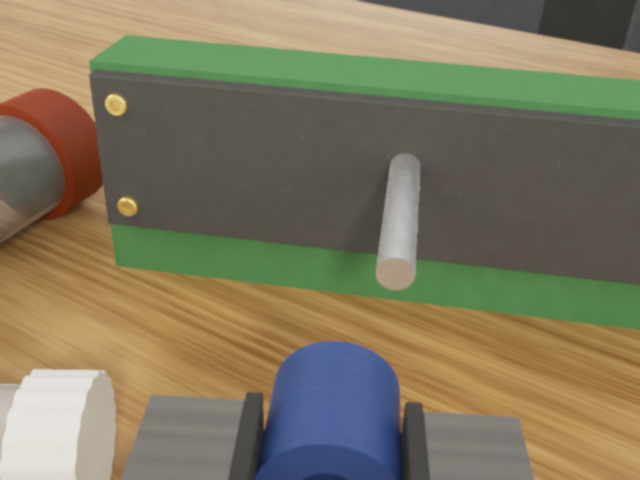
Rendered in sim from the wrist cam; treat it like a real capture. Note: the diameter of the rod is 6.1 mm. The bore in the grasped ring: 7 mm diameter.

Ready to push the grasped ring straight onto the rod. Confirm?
Not yet. Swing the grasped ring's rear end 3° to the left, pivoting on its leading end. Move the grasped ring 6 mm to the right and 2 mm away from the viewer. Then slide it straight on.

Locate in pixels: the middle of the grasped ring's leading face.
[336, 389]

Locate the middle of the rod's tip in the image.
[395, 274]

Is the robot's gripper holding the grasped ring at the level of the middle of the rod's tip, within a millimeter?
No

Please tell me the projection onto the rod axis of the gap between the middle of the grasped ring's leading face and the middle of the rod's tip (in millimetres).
29

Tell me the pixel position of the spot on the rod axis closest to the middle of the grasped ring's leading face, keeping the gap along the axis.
[383, 407]

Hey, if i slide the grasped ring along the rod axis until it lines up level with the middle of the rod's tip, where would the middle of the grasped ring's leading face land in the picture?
[359, 258]
